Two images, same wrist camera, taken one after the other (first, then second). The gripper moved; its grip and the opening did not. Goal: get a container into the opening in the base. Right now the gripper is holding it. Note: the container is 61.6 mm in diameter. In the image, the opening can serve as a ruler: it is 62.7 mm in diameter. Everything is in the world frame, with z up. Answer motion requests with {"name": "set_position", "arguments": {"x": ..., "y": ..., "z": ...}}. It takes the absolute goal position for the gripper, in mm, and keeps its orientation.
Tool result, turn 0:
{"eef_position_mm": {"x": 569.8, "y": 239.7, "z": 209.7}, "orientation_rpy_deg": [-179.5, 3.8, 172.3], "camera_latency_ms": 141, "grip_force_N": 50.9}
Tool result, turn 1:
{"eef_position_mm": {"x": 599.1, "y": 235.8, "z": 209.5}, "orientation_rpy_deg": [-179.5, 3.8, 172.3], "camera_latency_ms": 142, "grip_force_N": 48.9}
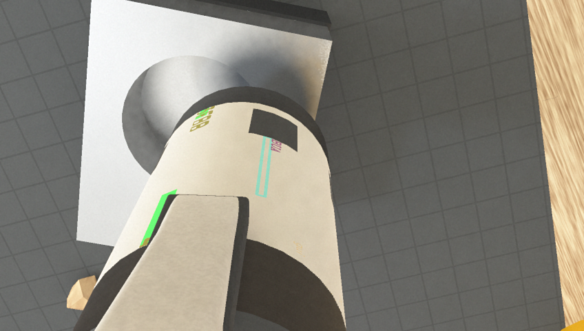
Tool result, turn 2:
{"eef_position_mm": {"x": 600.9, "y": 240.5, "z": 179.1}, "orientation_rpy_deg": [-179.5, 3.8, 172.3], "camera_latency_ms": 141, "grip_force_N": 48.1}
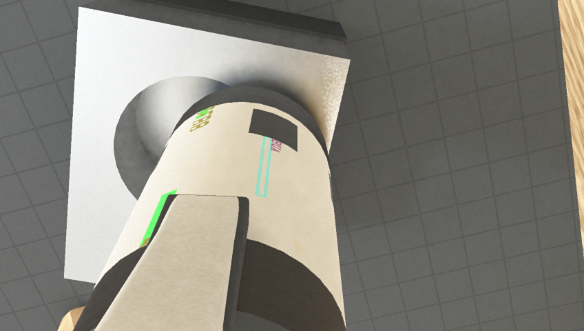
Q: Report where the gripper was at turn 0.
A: {"x": 569.8, "y": 239.7, "z": 209.7}
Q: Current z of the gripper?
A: 179.1 mm
